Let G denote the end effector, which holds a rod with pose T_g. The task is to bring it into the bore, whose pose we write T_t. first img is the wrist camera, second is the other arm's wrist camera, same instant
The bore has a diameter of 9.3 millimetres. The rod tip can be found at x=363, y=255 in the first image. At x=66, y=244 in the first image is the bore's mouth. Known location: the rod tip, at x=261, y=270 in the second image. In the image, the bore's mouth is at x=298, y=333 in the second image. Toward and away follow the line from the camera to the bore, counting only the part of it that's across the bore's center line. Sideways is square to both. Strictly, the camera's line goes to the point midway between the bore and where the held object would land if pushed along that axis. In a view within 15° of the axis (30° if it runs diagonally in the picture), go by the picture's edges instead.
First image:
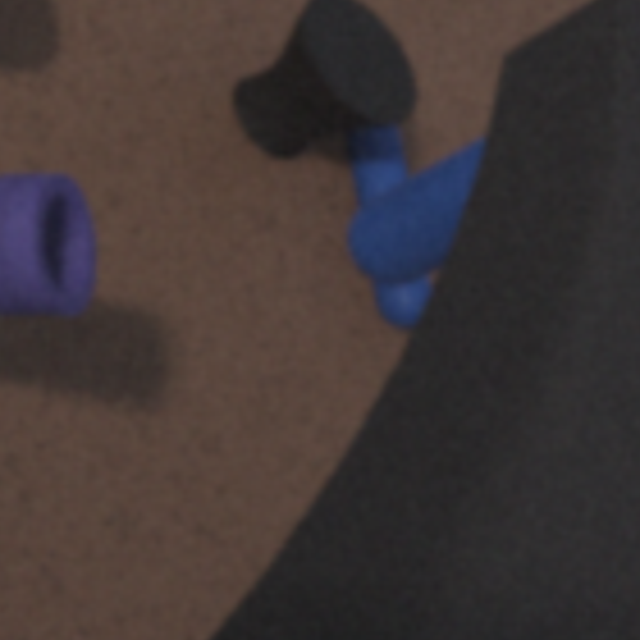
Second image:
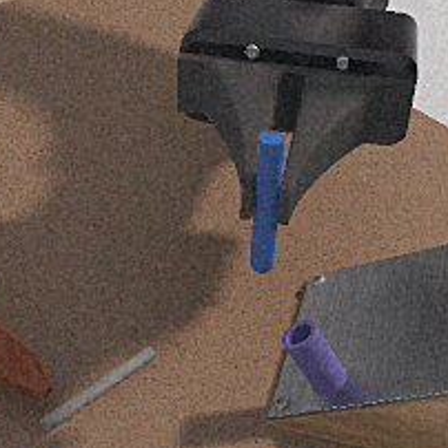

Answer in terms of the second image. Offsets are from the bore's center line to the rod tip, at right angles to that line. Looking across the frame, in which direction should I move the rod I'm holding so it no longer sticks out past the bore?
To the left.

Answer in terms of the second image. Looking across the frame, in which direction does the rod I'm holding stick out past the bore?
To the right.

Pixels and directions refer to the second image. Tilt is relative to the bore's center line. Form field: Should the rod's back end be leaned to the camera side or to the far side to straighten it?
The back end should be leaned 15° to the far side.

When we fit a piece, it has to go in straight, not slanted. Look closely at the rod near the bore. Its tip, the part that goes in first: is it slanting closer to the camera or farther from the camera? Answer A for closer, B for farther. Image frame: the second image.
B

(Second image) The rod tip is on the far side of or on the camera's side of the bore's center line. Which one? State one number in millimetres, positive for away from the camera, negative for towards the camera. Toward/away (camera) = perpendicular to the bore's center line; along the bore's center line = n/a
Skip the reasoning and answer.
3

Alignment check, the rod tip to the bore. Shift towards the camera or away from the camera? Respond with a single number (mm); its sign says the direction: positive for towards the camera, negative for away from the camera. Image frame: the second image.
3

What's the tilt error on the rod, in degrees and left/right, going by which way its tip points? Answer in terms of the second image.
29° left

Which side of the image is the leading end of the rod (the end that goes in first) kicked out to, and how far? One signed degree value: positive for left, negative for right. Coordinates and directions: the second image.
29°
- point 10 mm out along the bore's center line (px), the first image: x=167, y=241
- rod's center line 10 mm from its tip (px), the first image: x=444, y=213
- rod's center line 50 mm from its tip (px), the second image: x=271, y=143
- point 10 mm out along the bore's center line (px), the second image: x=285, y=314
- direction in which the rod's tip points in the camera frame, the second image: [-0.06, 0.78, 0.63]
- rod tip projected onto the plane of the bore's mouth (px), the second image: x=299, y=328
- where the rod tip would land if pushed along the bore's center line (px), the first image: x=61, y=270

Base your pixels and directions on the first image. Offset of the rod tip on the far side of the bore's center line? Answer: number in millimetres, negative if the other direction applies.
-2
